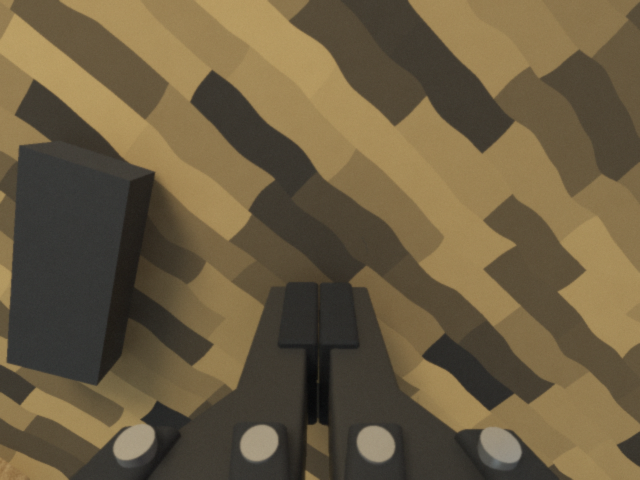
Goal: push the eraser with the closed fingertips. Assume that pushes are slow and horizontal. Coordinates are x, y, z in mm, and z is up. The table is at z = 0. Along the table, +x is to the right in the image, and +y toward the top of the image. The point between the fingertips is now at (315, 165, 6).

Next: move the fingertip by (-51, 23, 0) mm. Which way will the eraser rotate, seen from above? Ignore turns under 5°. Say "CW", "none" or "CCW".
CCW

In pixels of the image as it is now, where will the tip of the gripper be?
(73, 224)

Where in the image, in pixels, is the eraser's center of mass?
(79, 269)

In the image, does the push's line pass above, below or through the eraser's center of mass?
Above it

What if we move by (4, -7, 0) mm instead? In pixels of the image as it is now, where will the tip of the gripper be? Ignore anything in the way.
(337, 345)

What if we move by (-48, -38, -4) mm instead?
(144, 432)

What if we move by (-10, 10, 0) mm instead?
(272, 281)
